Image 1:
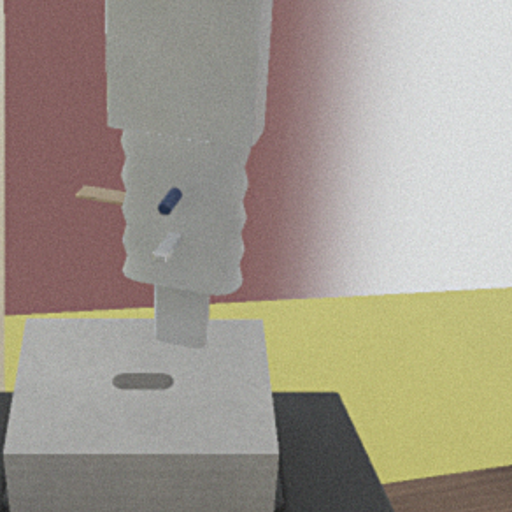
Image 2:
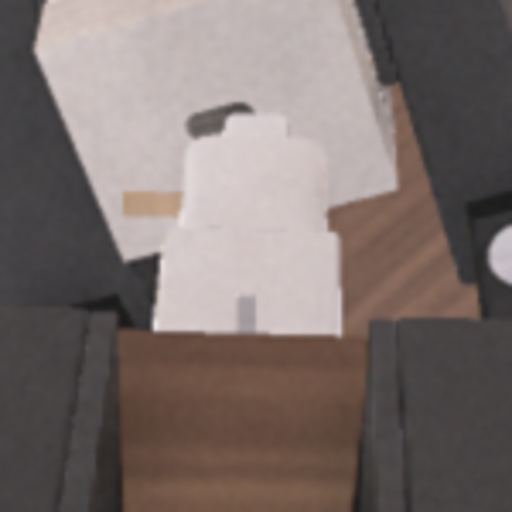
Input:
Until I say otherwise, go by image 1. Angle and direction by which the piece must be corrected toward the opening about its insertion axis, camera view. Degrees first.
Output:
19° counterclockwise
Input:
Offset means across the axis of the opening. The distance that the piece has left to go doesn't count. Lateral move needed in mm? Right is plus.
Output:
-2.7 mm
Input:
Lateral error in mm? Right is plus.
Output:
2.7 mm
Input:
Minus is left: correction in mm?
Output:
-2.7 mm
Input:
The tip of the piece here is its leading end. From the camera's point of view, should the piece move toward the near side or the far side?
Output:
Toward the near side.
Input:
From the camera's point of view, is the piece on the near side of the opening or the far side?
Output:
The far side.
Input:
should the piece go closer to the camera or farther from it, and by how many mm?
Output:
closer to the camera, 0.7 mm
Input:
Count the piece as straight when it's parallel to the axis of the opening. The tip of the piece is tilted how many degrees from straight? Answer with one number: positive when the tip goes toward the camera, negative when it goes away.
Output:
+2°
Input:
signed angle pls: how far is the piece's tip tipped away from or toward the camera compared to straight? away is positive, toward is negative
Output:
-2°
